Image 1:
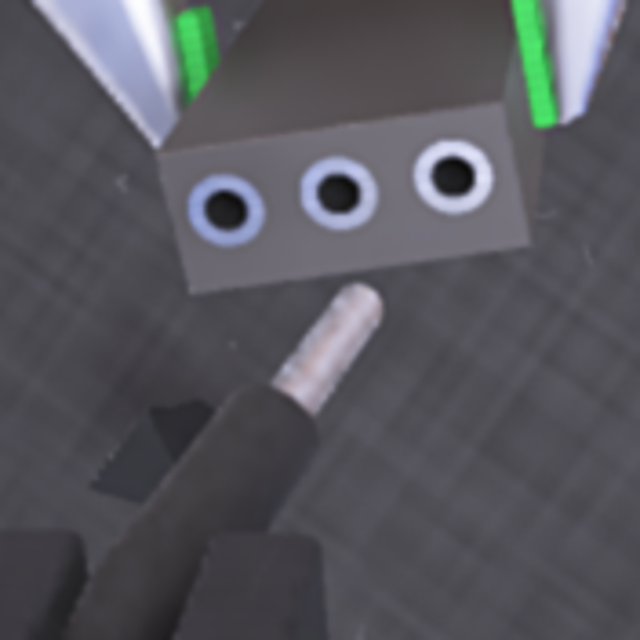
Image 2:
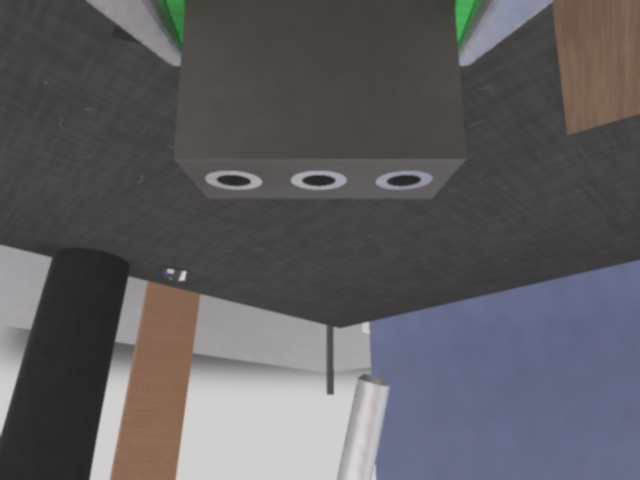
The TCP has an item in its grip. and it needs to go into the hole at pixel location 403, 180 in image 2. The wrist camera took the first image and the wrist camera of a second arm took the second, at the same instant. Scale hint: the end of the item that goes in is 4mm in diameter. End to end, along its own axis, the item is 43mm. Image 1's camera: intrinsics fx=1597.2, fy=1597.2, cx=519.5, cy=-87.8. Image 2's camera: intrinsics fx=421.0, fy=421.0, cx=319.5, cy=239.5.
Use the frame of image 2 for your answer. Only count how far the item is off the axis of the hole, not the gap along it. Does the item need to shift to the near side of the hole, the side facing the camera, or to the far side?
far
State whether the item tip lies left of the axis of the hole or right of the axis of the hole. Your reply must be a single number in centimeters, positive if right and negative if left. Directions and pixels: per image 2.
-0.5
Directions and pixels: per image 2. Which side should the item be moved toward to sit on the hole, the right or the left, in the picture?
right
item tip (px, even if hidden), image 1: [362, 302]
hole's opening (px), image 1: [453, 176]
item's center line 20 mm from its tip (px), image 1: [258, 447]
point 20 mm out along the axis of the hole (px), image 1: [429, 273]
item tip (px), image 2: [374, 377]
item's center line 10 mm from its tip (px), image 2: [357, 463]
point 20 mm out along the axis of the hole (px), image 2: [410, 330]
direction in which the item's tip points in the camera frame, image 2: [0.23, -0.96, 0.18]
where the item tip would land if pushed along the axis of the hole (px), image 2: [369, 177]
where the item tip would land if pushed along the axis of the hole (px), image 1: [404, 174]
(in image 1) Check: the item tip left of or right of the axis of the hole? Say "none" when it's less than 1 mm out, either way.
left
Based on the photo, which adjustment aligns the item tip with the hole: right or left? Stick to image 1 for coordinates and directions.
right
